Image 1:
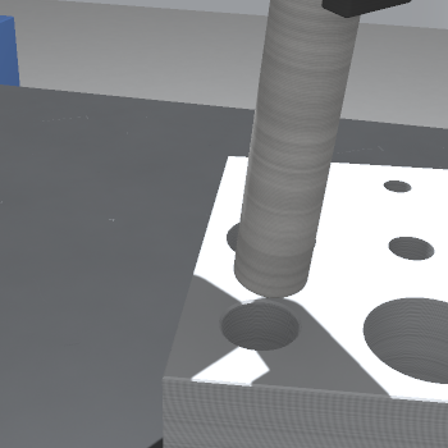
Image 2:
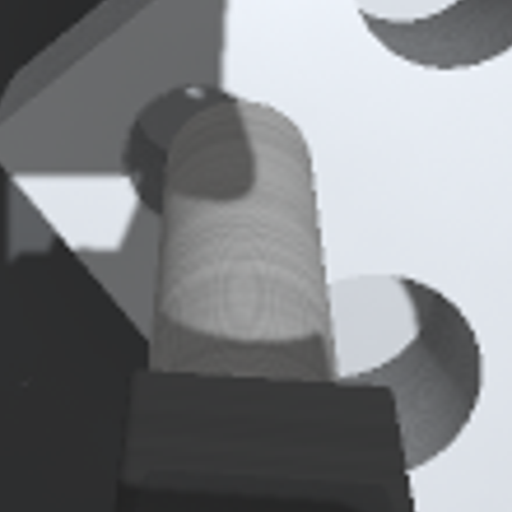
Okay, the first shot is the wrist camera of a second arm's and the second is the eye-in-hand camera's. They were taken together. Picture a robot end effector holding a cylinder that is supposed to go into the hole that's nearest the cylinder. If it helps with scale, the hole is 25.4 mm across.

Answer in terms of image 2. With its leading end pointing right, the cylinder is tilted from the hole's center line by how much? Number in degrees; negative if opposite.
+1.9

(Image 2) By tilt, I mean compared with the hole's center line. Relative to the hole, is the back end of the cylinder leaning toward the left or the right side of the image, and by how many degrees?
Toward the left side, 1.9 degrees

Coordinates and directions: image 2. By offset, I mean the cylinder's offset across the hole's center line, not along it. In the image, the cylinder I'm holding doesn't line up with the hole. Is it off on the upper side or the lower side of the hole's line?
upper

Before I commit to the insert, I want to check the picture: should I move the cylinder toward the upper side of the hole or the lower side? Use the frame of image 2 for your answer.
Move it toward the lower side in the picture.

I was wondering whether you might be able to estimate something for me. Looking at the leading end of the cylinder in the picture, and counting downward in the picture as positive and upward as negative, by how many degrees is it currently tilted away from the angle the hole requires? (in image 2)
-9.0°
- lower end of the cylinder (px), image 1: [269, 276]
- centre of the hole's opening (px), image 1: [260, 323]
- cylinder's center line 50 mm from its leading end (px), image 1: [292, 145]
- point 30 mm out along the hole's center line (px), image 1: [263, 242]
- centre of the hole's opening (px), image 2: [196, 159]
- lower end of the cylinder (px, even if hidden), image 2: [238, 165]
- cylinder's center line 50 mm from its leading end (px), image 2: [241, 311]
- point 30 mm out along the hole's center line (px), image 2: [200, 206]
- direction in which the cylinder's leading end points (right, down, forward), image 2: [0.05, -0.56, 0.83]
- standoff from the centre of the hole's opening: 13.7 mm
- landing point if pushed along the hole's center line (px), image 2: [235, 145]
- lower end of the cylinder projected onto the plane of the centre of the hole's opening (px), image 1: [268, 311]
